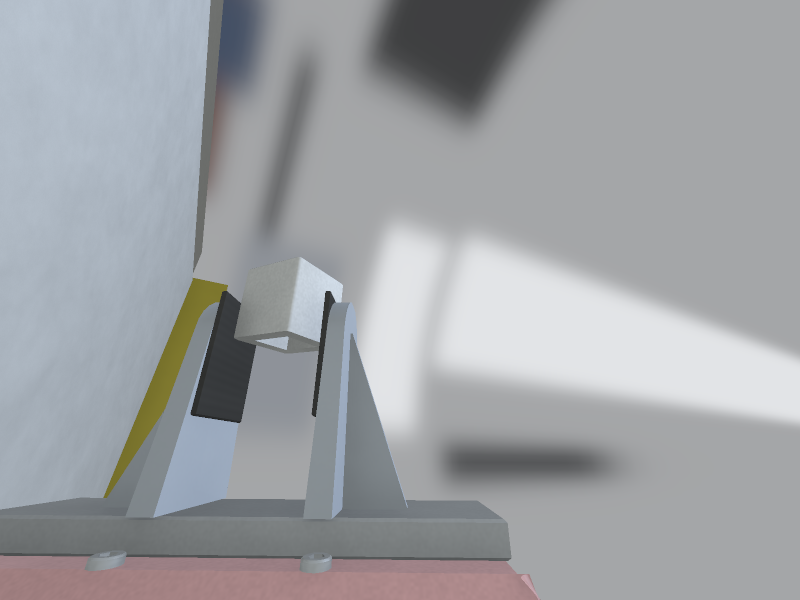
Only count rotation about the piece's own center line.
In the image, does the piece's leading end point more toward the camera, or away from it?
Away
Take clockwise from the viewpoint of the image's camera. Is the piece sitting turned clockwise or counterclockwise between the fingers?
Counterclockwise
